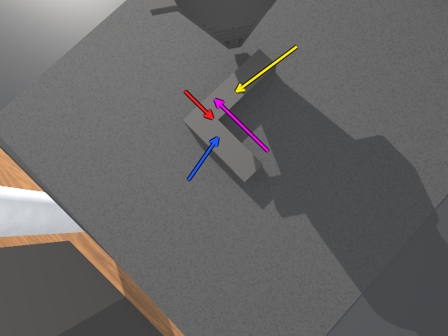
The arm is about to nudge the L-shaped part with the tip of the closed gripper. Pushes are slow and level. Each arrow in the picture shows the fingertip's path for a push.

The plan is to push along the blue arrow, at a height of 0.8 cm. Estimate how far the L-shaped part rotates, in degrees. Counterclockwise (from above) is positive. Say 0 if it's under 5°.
0
